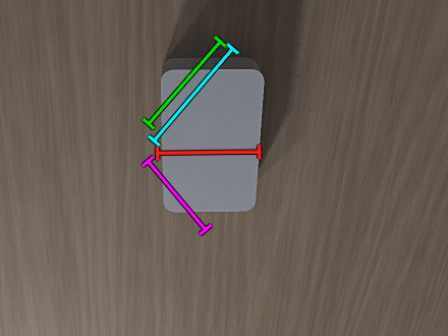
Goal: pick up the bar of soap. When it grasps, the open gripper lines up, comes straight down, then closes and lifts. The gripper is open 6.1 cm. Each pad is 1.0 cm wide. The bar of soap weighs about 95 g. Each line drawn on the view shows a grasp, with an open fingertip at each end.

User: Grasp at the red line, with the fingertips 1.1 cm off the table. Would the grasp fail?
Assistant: No
